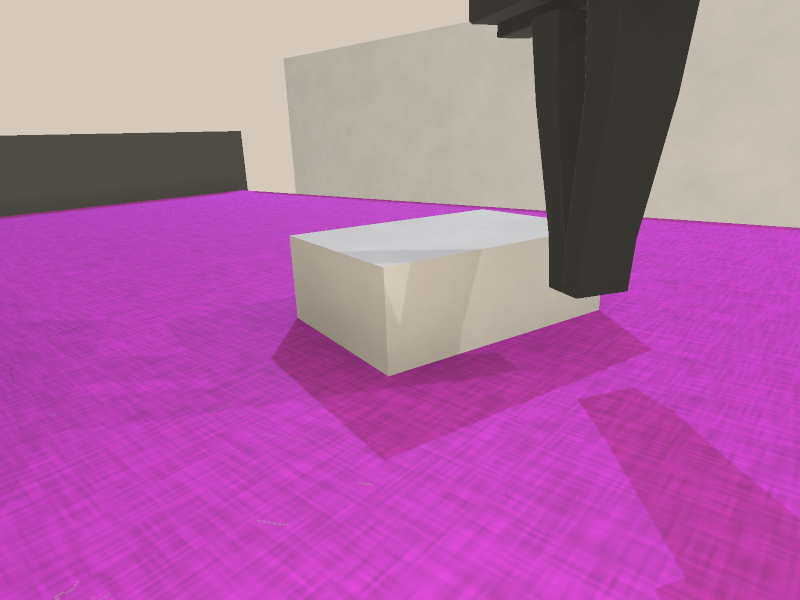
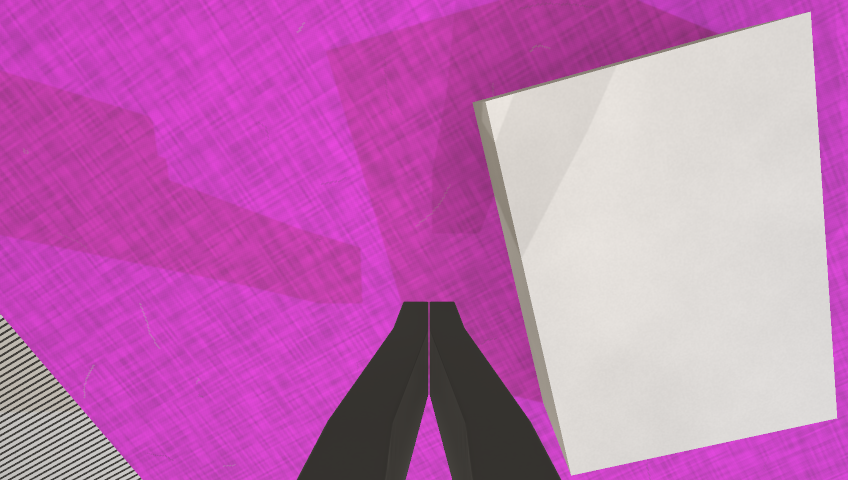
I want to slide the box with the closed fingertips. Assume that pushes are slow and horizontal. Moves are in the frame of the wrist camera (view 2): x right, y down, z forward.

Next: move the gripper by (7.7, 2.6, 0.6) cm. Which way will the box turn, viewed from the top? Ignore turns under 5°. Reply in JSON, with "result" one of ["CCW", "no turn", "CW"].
{"result": "CCW"}

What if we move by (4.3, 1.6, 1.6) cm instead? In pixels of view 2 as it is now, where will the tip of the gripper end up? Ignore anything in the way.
(542, 366)

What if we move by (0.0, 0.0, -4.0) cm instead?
(430, 360)
